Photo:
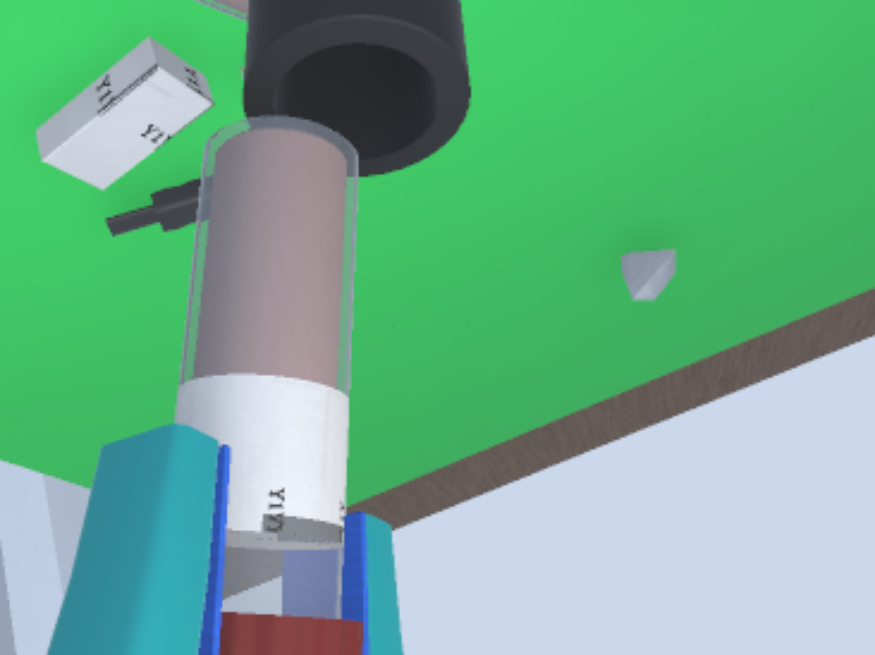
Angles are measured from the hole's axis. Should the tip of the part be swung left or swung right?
It should be swung left.

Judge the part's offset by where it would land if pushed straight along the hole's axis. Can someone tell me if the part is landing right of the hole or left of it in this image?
It's landing left of it.

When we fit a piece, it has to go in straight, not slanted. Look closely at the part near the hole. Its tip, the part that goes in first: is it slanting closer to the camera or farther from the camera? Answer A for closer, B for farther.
A

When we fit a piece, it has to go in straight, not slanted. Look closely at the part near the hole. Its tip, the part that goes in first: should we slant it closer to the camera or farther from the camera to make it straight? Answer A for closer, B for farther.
B

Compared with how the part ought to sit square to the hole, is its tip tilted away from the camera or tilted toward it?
Toward it

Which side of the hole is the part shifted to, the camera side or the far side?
The far side, 6.9 mm.

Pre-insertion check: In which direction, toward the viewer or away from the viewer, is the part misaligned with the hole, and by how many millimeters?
Away from the viewer, 6.9 mm

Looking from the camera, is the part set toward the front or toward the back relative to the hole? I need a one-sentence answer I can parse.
It is set toward the back.
